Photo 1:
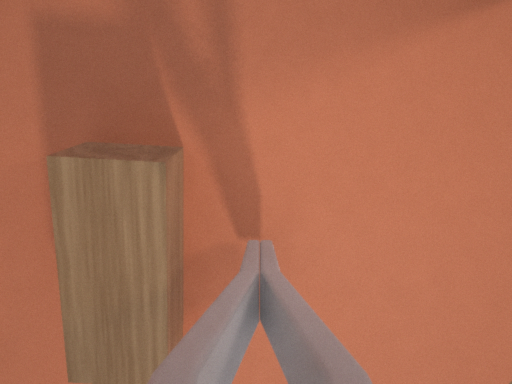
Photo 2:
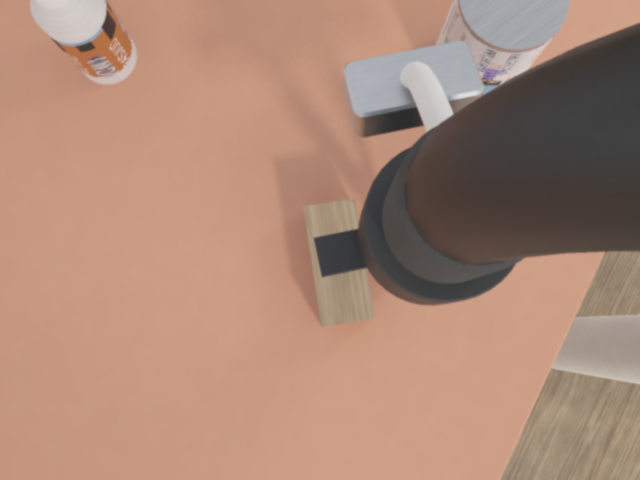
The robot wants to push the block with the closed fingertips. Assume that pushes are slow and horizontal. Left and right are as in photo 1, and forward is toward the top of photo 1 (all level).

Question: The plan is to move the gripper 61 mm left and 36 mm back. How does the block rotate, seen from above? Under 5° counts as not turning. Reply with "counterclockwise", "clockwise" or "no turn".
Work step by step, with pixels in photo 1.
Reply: The push goes from [259, 264] to [112, 343].
In photo 1, it goes mostly left.
The center of mass is at [126, 262]. Projected to the push's height, it's at [130, 258].
The push's line passes below the center of mass.
Pushing left, below the center of mass, turns it clockwise.
Answer: clockwise
